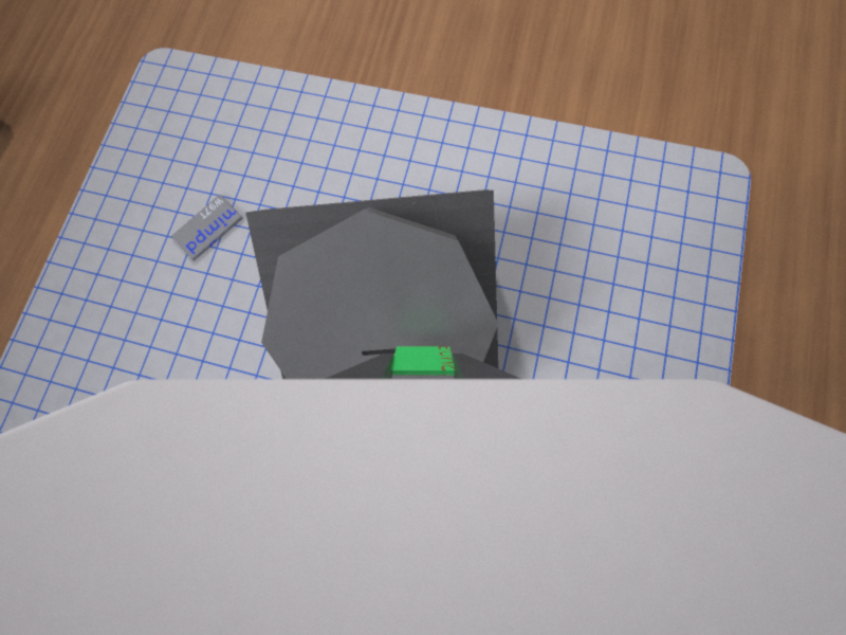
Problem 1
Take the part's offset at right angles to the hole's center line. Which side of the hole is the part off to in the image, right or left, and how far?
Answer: Right, 16.7 mm

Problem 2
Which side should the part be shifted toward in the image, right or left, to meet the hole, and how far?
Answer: Left, 16.7 mm

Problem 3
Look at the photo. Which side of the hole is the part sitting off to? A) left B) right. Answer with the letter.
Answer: B

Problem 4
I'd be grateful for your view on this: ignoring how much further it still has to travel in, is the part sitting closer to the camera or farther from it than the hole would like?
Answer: closer

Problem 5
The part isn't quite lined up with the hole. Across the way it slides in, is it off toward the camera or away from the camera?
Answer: toward

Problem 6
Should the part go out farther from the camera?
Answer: Yes

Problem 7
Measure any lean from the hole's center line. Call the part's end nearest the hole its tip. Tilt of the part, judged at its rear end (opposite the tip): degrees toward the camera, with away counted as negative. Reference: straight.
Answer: 7°

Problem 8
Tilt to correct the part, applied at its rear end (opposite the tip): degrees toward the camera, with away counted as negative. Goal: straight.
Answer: -7°

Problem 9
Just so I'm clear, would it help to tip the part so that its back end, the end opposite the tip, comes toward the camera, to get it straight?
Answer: No

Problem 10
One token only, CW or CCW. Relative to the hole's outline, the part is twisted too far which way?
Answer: CW

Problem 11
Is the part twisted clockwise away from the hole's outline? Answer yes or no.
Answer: Yes

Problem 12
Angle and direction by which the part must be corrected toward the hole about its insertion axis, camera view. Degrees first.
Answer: 5° counterclockwise
